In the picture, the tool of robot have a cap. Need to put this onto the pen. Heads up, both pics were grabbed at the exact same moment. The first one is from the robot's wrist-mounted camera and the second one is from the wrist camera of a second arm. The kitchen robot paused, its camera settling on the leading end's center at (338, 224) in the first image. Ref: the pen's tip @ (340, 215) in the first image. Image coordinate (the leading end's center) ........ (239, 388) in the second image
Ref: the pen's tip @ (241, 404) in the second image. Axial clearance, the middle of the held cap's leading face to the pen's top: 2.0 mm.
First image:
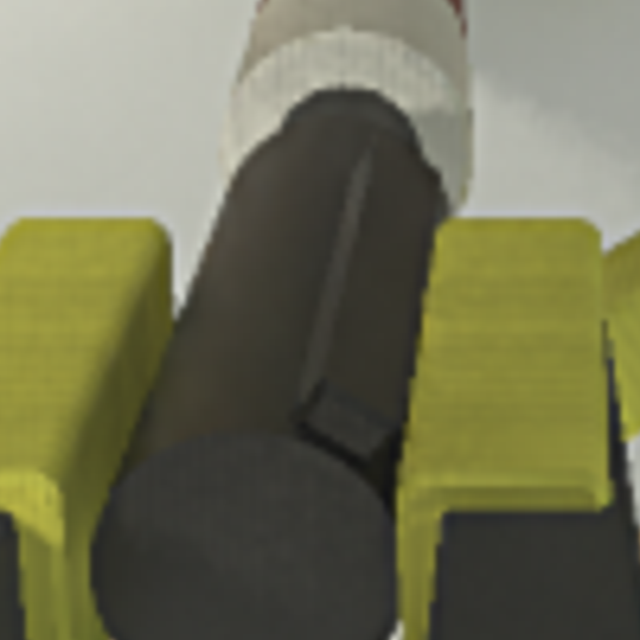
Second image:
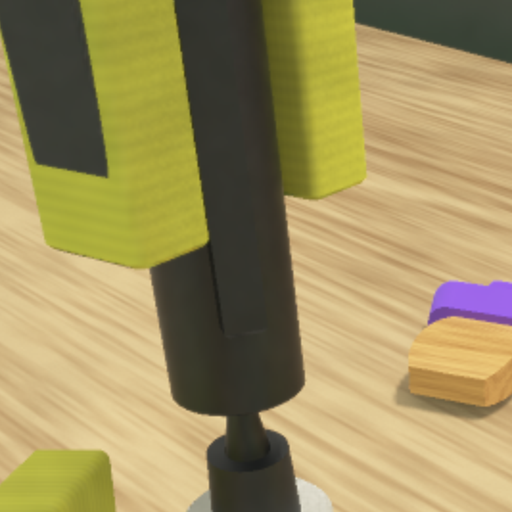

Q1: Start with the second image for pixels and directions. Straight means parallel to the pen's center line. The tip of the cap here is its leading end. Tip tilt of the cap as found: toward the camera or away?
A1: As found, the tip is tilted 4.7° toward the camera.
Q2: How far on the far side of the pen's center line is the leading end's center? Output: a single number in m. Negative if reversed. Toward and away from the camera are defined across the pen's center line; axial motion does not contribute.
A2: 0.0001
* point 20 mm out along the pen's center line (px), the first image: (328, 317)
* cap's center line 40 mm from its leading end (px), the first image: (262, 517)
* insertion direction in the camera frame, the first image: [-0.05, -0.31, 0.95]
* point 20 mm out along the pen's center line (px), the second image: (214, 223)
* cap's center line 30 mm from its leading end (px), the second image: (195, 90)
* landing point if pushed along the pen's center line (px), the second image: (241, 404)
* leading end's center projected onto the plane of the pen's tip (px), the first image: (339, 215)
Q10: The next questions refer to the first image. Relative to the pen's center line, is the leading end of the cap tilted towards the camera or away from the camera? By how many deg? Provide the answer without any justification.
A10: towards, 3.8°
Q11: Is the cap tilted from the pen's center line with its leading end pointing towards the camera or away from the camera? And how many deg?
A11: towards, 3.8°
